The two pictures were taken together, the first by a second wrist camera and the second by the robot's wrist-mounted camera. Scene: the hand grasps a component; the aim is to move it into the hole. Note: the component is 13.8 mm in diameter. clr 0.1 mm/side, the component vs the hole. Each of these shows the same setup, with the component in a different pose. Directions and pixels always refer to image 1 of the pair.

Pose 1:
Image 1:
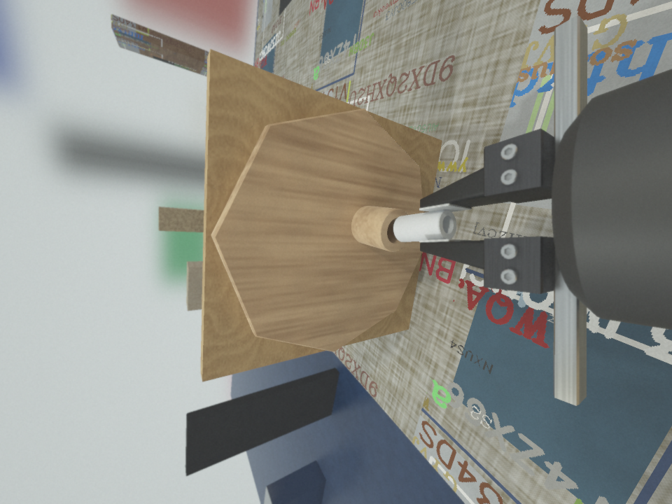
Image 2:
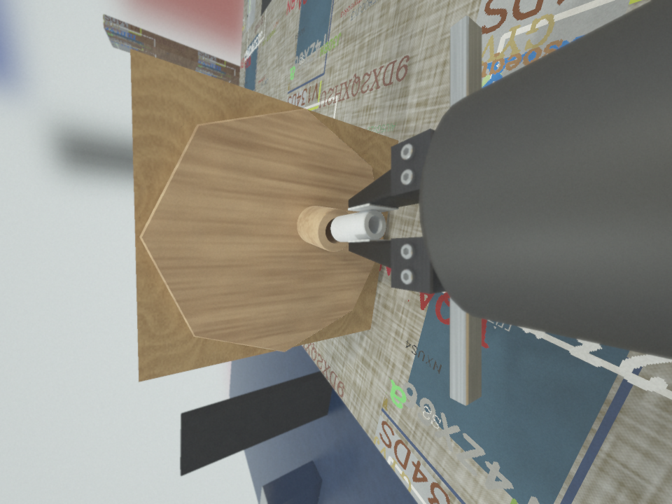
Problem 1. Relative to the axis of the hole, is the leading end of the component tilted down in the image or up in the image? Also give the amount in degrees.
12 degrees down

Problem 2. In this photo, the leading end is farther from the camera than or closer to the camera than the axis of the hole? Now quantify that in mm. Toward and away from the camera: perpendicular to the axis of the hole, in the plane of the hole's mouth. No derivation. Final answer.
1.1 mm farther

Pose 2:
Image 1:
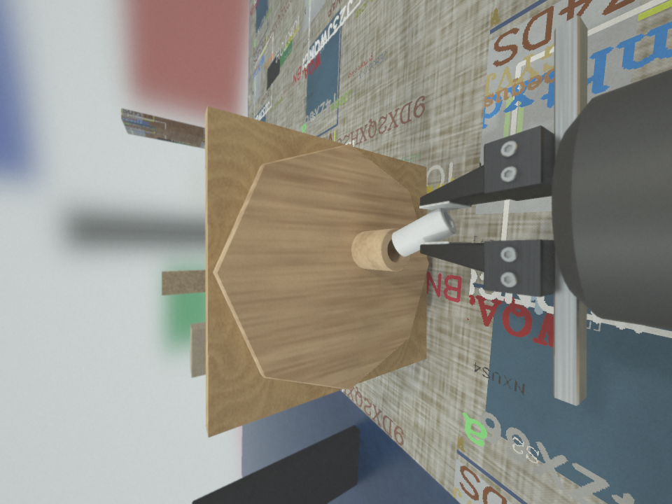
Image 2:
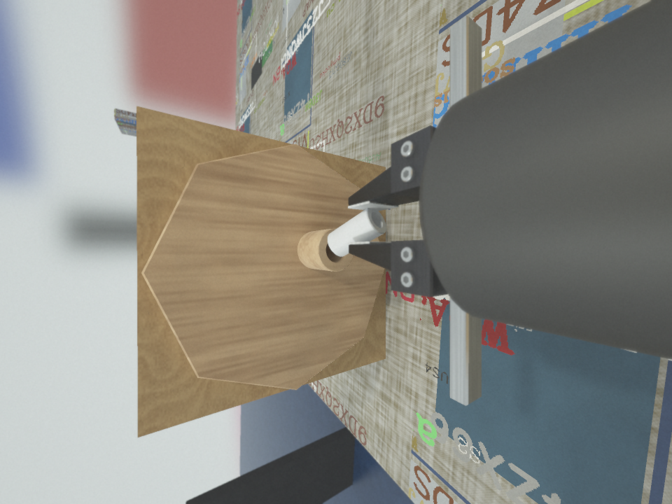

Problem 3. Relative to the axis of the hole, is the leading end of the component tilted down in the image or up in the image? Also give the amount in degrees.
23 degrees down

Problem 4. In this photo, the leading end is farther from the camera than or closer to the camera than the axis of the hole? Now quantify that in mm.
3.1 mm closer

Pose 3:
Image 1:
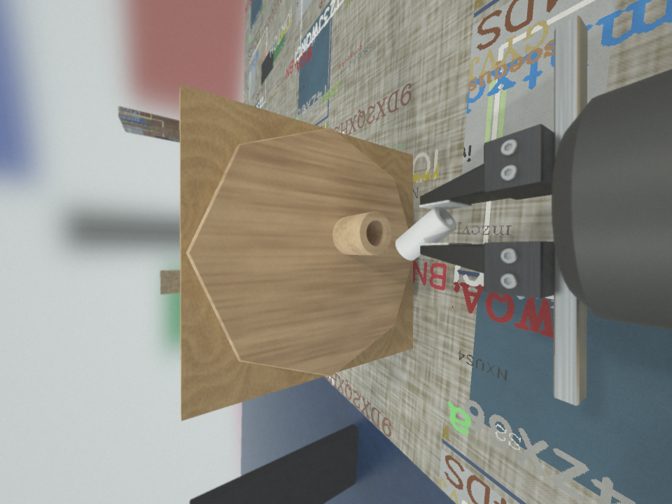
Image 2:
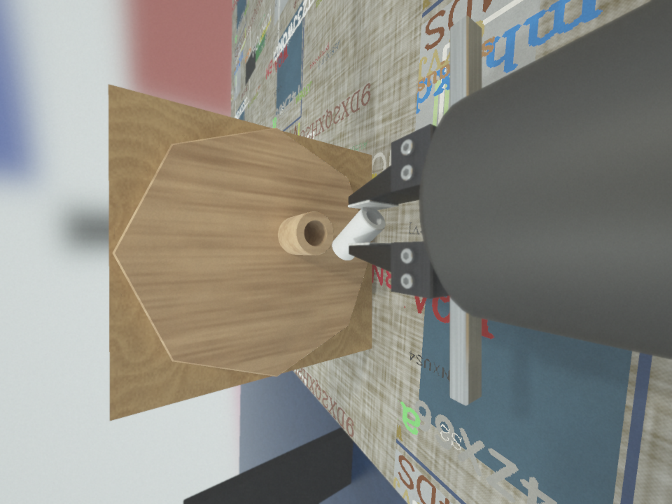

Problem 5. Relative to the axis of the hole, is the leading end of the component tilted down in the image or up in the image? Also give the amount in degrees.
32 degrees down

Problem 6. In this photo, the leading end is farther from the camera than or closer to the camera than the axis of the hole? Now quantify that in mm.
10.0 mm farther
